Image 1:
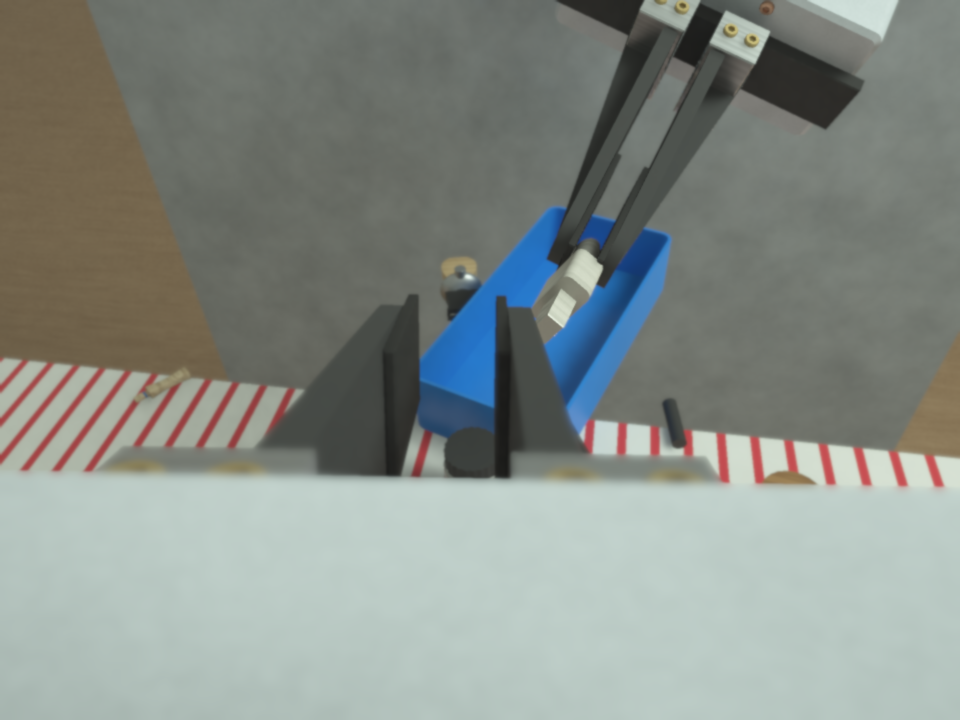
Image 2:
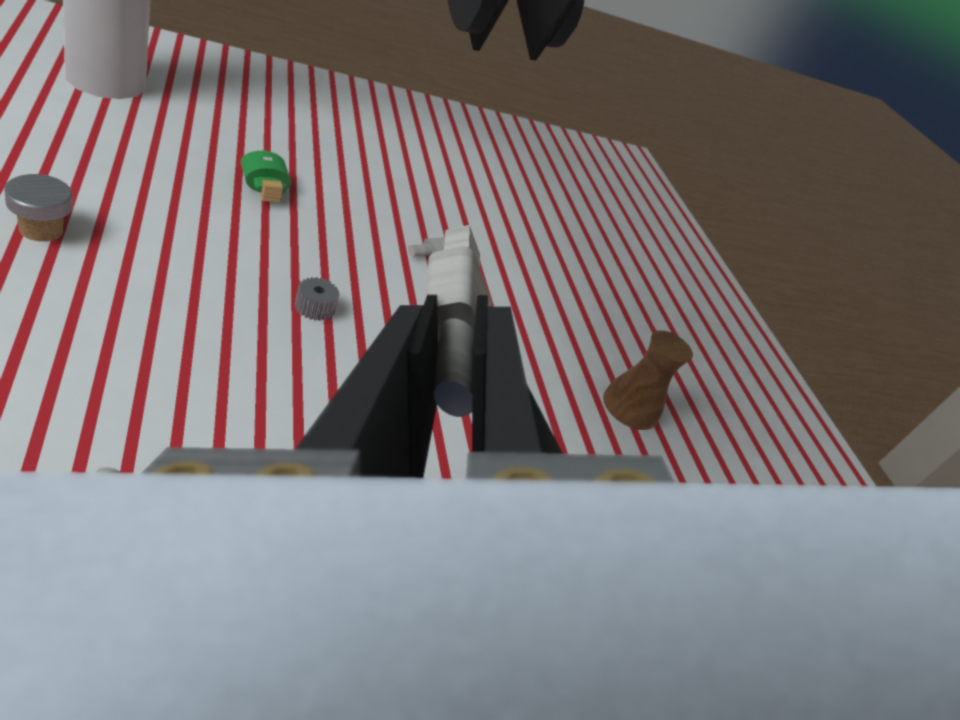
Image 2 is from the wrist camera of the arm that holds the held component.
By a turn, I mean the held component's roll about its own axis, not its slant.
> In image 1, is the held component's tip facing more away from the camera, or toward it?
toward
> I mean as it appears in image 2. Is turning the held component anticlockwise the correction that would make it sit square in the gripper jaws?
no
